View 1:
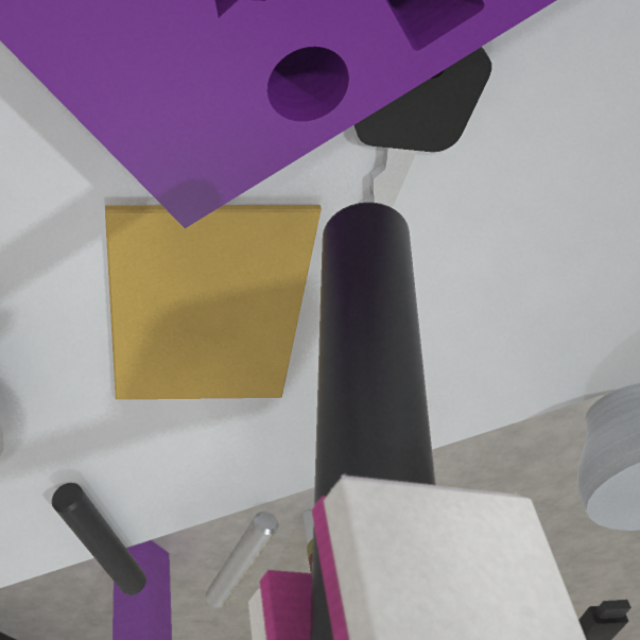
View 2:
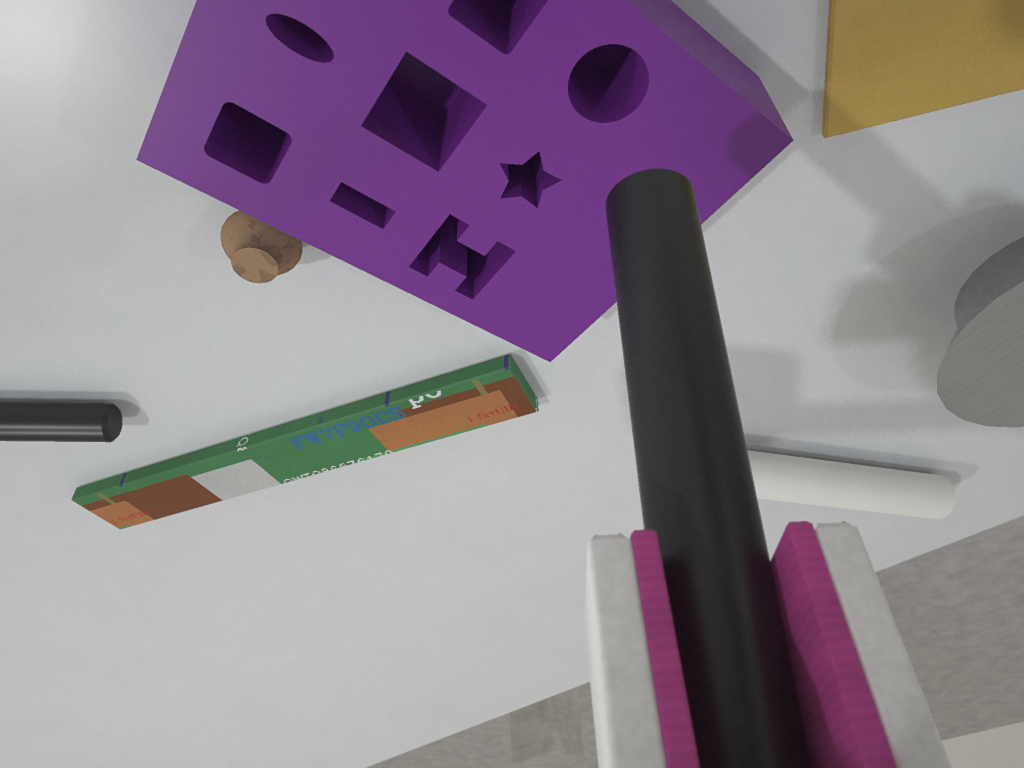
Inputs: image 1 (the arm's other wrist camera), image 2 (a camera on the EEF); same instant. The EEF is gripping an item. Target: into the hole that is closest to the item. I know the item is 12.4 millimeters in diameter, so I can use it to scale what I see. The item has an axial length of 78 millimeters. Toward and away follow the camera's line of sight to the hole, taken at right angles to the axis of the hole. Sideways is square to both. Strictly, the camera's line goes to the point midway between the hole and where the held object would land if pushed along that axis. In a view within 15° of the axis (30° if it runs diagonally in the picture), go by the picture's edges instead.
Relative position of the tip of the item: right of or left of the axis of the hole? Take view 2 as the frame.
right
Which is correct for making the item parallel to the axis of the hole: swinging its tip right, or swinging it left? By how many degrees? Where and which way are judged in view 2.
4° left
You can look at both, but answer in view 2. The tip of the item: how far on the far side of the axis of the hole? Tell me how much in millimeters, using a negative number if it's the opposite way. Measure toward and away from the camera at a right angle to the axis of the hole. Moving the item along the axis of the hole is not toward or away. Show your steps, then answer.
View 2: tip at x=648, y=195, hole at x=608, y=85
View 1: tip at x=365, y=232, hole at x=307, y=85
Let g be the gap along the axis, d the offset away from view 2's camera, and s the offset to the right in view 2
s ≈ 1.8 mm
In view 2 it looks 15.6 mm out along the axis: 0.46 g + 0.89 d - 0.01 s = 15.6
In view 1 it looks 22.6 mm out along the axis: 0.52 g - 0.27 d + 0.81 s = 22.6
Solving: g = 39.2 mm, d = -2.7 mm
=> -2.7
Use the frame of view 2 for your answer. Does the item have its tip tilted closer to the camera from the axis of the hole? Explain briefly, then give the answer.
If it were straight, the item would be seen about 36° from end-on
It's seen about 47° from end-on
Its rear end leans 47 - 36 = 11° farther from the camera, so its tip points closer to the camera
=> yes
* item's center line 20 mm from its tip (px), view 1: x=368, y=324
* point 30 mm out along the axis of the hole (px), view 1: x=337, y=186
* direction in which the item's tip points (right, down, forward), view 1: [0.16, -0.70, 0.70]
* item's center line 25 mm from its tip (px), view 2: x=672, y=343
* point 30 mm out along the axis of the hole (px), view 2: x=631, y=178
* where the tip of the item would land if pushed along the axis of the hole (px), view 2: x=614, y=67
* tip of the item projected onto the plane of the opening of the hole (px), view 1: x=322, y=93
